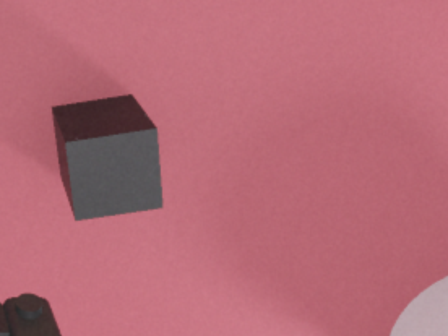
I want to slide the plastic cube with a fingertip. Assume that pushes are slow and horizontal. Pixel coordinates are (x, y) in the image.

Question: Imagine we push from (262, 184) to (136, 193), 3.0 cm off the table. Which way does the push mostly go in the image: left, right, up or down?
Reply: left

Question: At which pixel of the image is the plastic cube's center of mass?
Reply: (104, 155)

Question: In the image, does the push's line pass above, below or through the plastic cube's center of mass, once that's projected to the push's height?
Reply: Below it

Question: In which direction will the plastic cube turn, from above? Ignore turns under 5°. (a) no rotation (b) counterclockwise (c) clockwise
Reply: c
